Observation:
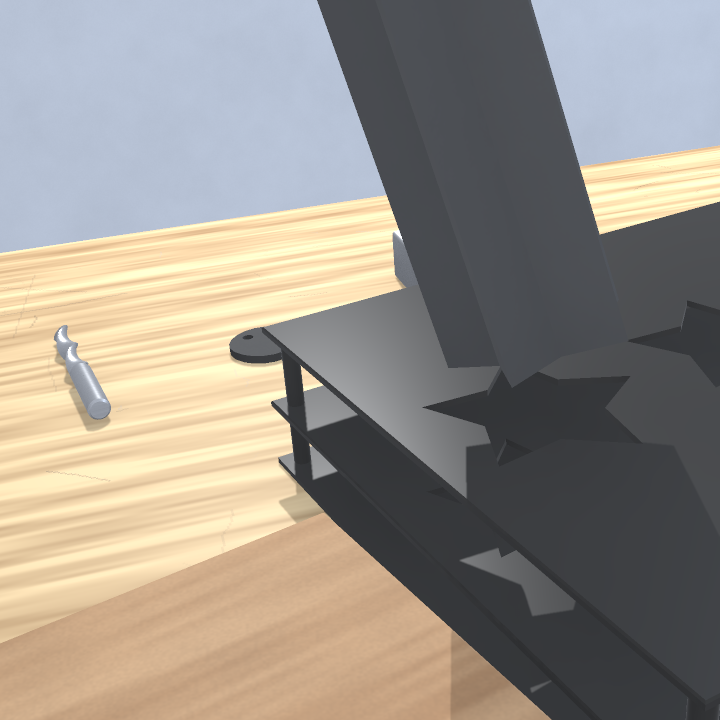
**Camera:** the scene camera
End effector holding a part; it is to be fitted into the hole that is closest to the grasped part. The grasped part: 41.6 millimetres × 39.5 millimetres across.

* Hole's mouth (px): [538, 407]
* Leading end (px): [543, 341]
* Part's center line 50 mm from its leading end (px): [472, 123]
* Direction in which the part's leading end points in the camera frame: [0.34, 0.89, 0.31]
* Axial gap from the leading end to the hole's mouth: 17.9 mm
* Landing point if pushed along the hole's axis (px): [543, 413]
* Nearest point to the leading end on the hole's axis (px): [538, 336]
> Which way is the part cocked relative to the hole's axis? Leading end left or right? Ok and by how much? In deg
Right, 16°
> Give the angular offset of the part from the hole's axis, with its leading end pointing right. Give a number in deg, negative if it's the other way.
16
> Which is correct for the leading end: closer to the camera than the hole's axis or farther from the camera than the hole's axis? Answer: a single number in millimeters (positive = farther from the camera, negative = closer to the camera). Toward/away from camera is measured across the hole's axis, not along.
-2.7
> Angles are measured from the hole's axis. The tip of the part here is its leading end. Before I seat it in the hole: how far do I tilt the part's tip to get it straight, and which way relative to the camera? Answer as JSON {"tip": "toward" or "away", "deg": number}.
{"tip": "away", "deg": 4}
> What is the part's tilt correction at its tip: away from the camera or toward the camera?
The tip needs 4° away from the camera.
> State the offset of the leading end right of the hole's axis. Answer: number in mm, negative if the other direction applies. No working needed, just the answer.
1.0
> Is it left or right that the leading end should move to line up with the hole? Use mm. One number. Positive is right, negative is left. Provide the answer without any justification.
-1.0
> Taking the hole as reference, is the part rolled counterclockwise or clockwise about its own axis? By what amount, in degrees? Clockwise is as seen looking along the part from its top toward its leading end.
Counterclockwise, 1°
